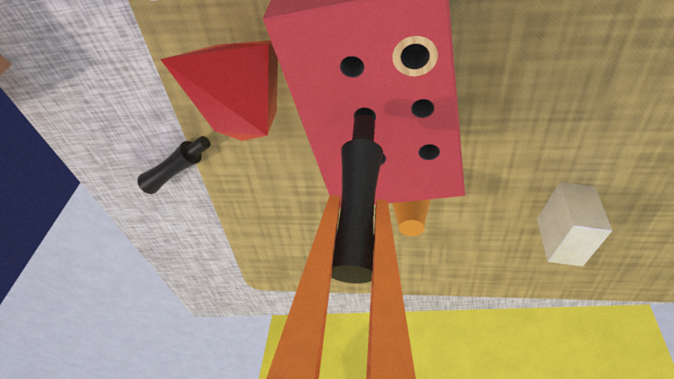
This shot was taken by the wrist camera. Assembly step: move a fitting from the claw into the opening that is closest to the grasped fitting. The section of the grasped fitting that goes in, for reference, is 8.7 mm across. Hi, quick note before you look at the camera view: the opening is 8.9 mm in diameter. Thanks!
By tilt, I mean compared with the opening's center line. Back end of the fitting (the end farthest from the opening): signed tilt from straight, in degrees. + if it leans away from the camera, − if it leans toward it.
13°
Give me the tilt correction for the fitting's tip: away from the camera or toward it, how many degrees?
Away from the camera, 13°
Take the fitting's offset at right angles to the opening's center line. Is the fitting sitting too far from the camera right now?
No
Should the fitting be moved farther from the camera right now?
Yes
